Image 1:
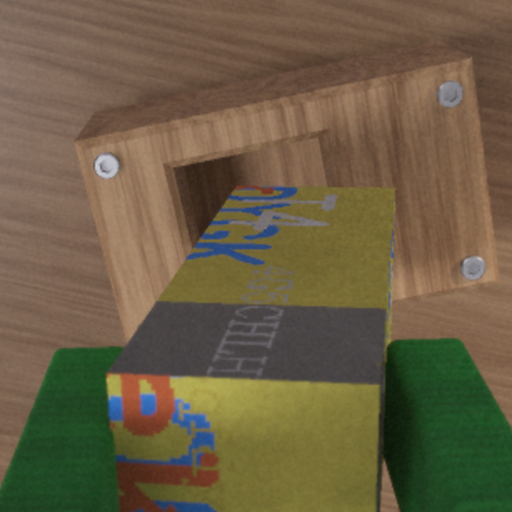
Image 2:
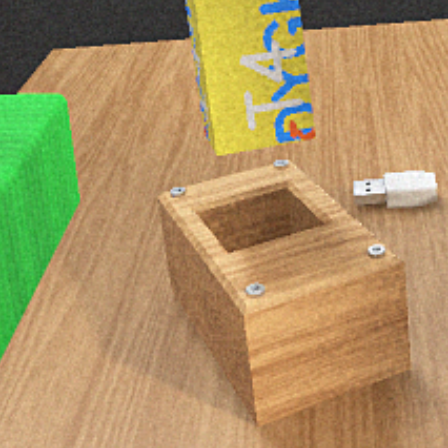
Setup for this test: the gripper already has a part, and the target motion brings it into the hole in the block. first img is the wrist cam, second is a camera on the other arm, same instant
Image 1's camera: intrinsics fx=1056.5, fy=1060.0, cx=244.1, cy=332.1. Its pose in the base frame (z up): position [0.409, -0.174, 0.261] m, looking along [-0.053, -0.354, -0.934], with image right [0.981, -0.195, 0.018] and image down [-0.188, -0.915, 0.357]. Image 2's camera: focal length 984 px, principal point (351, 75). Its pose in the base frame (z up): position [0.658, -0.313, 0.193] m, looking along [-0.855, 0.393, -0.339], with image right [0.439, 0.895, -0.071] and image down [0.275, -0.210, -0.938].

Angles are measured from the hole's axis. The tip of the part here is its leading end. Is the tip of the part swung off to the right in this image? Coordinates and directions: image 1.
Yes.

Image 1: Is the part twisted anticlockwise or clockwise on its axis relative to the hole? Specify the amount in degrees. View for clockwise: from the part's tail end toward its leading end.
10 deg clockwise

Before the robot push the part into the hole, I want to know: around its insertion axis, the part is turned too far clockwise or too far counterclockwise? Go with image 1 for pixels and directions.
Too far clockwise

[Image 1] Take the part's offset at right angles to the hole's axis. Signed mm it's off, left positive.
-8.1 mm

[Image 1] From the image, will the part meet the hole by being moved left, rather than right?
Yes
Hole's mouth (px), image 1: (263, 227)
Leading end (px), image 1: (315, 263)
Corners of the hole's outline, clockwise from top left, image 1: (173, 169), (325, 137), (350, 283), (205, 312)
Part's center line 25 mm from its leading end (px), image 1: (300, 311)
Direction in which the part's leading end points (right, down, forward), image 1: [0.15, -0.35, 0.92]
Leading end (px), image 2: (258, 136)
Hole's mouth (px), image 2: (259, 214)
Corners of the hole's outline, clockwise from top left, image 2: (195, 208), (286, 182), (326, 221), (228, 250)
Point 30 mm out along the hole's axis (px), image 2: (248, 121)
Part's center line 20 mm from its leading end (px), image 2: (249, 67)
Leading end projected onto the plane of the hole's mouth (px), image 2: (268, 225)
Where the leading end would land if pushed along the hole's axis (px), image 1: (303, 221)

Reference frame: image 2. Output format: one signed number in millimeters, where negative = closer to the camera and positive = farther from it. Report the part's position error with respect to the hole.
-7.8

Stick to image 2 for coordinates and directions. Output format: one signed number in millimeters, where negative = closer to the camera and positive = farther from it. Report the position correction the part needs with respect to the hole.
7.8

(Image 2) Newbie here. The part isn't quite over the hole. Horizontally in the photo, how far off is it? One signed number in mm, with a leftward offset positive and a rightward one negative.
-2.2 mm

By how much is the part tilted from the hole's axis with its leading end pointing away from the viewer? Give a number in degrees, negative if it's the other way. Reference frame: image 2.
-10
